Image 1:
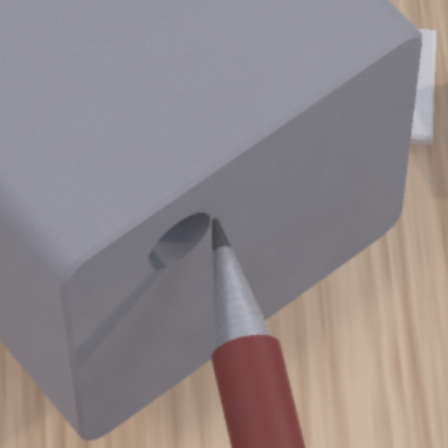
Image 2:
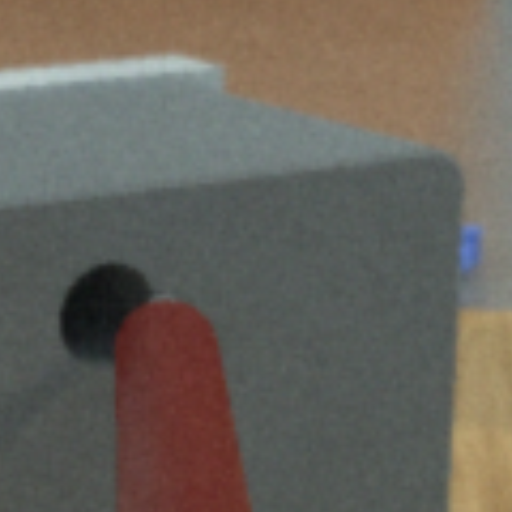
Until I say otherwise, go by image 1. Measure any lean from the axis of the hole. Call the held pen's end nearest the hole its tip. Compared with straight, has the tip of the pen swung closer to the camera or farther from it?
farther

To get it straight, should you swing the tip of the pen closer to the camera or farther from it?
closer

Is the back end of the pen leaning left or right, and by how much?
Left, 25°

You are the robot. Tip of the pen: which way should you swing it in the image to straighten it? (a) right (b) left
b

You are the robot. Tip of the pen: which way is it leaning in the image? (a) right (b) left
a

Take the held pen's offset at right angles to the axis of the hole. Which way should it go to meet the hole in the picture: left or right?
Left
